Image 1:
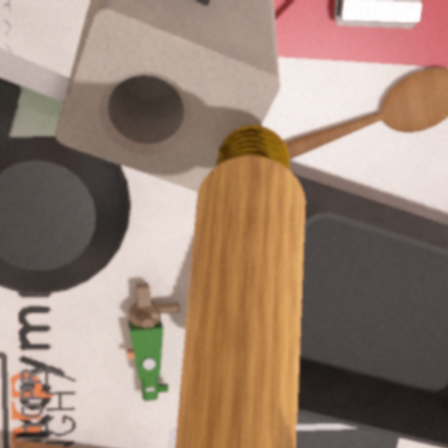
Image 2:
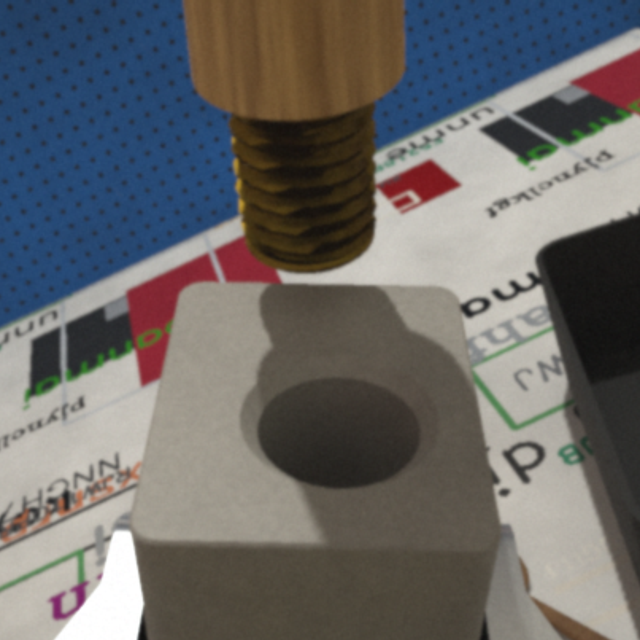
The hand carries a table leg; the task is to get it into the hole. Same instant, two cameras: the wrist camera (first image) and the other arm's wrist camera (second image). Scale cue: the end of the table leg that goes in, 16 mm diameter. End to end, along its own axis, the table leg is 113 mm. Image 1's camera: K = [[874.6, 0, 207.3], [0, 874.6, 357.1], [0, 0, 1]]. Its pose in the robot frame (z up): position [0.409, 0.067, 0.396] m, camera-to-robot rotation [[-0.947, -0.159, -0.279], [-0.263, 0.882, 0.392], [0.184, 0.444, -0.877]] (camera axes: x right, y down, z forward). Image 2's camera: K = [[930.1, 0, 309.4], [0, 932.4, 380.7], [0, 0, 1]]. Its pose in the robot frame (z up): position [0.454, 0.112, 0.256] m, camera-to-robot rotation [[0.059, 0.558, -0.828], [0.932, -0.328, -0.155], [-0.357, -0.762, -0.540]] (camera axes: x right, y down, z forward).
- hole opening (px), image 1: (145,114)
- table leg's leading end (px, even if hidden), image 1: (253,156)
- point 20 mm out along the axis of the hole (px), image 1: (139,165)
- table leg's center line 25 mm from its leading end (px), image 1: (249,215)
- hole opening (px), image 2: (339,416)
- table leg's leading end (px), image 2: (309,236)
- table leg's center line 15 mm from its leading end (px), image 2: (302,120)
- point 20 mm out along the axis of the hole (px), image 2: (345,249)
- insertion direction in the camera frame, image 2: [-0.01, 0.77, 0.64]
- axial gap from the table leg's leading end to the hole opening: 6.7 mm
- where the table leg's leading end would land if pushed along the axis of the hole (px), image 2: (309,283)
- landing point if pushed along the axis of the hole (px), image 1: (252,139)
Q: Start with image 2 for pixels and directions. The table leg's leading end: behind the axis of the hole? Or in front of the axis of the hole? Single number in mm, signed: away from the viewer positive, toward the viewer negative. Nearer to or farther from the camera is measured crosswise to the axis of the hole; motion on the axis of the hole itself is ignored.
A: 24.4
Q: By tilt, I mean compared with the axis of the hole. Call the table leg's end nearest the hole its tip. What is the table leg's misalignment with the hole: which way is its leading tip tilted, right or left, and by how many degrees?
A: Right, 4 degrees
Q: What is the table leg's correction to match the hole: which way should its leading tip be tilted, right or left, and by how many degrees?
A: Left, 4 degrees
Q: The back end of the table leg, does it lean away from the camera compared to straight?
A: No
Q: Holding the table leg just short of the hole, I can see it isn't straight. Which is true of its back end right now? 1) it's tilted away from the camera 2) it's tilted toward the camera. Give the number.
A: 2
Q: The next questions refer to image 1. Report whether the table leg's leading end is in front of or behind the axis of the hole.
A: behind
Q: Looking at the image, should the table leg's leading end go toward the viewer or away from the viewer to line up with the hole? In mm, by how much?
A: 5.0 mm toward
